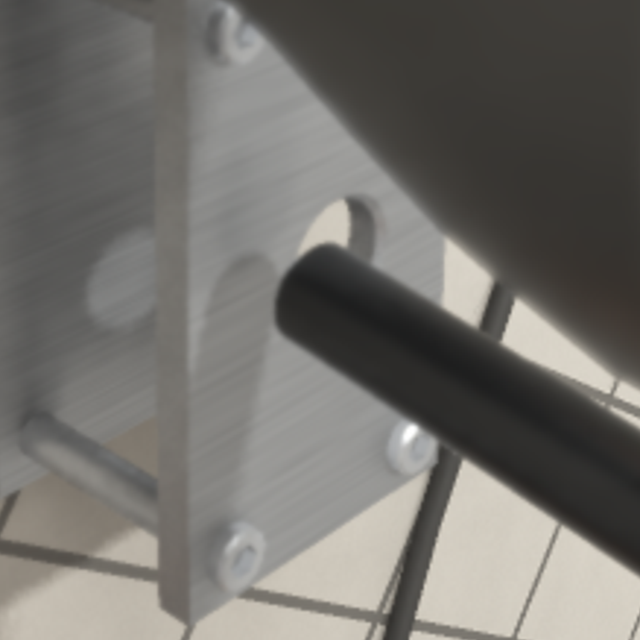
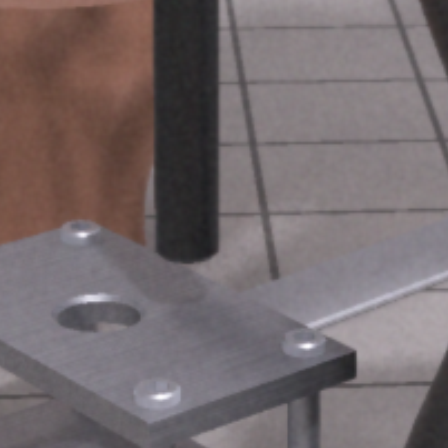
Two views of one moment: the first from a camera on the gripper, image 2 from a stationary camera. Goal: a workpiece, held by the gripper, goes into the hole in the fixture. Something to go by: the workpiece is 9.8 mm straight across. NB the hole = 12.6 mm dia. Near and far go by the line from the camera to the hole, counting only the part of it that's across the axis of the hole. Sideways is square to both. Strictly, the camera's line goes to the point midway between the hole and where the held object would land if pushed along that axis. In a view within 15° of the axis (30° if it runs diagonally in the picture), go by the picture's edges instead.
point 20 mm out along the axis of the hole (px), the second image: [94, 189]
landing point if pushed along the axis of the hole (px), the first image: [249, 259]
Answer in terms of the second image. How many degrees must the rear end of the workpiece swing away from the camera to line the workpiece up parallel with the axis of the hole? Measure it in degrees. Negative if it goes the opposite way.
-6
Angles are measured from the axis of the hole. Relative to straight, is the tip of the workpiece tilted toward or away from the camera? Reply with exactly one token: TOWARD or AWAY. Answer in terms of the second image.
TOWARD
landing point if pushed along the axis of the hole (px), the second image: [188, 301]
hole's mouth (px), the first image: [340, 260]
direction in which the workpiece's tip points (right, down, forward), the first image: [-0.71, -0.28, 0.65]
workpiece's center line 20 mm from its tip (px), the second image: [186, 128]
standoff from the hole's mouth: 7.6 mm
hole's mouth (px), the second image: [98, 312]
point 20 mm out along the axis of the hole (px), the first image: [494, 331]
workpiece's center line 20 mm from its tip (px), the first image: [461, 386]
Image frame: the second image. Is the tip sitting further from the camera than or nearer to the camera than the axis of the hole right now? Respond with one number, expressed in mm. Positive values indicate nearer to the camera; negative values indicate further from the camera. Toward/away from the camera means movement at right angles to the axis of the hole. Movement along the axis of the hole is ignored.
-3.5
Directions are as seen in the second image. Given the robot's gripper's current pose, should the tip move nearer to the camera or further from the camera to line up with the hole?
nearer
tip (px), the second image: [187, 256]
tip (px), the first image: [306, 286]
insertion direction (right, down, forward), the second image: [-0.03, 0.91, 0.41]
